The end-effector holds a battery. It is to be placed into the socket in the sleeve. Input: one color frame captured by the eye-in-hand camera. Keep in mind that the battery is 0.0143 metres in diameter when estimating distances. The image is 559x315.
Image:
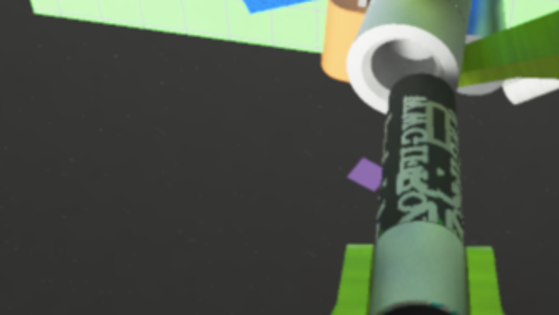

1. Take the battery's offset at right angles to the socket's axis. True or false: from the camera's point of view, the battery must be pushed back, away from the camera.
False
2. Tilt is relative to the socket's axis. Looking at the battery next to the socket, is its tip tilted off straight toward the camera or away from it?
Its tip is tilted off away from the camera.
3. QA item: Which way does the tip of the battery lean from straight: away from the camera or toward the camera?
The tip leans 3° away from the camera.
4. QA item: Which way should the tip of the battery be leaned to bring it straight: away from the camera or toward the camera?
The tip should be leaned 3° toward the camera.
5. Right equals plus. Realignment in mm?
-5.4 mm
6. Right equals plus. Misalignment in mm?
5.4 mm
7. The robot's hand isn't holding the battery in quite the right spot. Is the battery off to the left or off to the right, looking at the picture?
It's off to the right.
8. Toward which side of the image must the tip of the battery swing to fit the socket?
Right
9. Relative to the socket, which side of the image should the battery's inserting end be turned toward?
Right
